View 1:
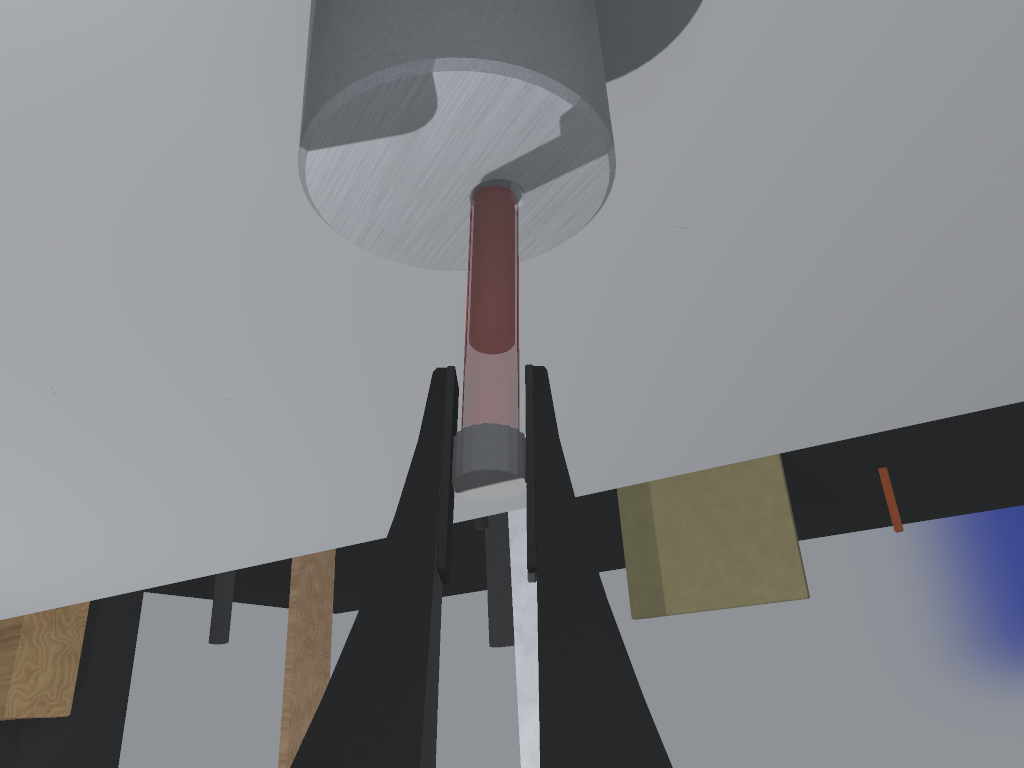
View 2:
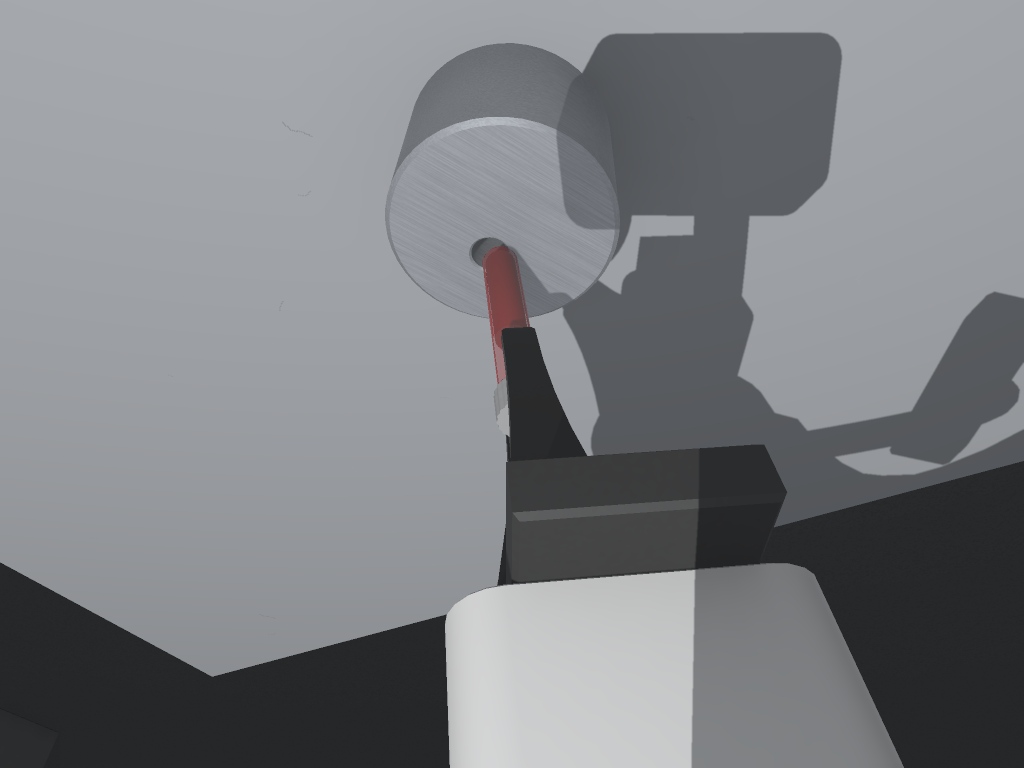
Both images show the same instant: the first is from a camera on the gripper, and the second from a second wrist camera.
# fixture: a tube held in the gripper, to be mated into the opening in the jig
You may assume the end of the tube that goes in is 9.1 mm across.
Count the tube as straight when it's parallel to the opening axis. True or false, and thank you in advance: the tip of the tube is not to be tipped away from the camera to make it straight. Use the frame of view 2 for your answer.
True
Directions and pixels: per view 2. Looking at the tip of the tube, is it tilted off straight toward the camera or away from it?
Away
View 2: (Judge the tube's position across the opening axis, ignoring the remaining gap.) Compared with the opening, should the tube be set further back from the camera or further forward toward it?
Further back
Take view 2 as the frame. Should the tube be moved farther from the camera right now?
Yes
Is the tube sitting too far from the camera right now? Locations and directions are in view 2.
No
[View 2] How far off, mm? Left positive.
-2.7 mm
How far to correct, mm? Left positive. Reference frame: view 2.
2.7 mm
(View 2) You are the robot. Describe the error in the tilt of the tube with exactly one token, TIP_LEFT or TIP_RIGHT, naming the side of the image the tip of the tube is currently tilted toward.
TIP_LEFT
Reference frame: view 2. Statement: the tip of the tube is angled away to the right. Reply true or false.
false
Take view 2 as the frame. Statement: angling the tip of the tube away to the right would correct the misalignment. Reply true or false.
true
